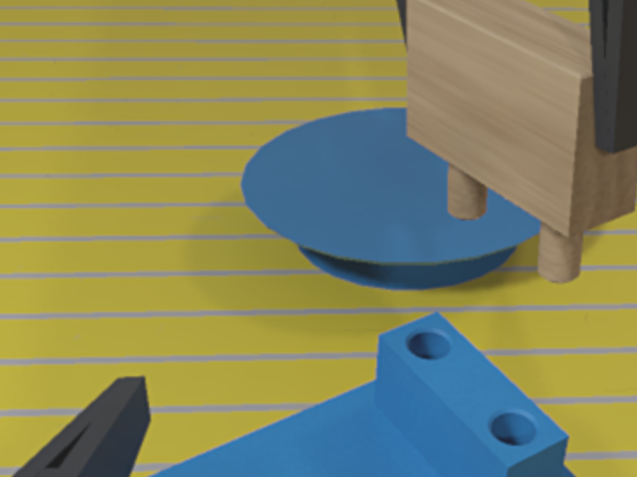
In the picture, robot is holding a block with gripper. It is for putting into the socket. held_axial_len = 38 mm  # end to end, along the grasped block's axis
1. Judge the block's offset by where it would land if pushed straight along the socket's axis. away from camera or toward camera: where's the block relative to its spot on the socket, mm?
away from camera, 8.9 mm
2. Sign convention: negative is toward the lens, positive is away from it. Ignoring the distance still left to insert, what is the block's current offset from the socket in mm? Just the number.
8.9
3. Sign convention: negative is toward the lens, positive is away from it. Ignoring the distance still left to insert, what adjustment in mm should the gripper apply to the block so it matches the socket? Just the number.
-8.9
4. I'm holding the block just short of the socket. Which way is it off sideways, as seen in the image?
Right.
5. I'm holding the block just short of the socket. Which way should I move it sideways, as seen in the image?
Left.
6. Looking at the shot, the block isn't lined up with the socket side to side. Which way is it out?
Right
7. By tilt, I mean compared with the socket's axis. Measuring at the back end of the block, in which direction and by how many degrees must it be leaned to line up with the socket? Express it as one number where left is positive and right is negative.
-4.5°
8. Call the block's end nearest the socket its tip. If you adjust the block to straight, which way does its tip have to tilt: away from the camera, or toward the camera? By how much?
Away from the camera, 4.5 degrees
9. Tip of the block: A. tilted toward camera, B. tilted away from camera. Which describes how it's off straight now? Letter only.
A
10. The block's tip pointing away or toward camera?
toward
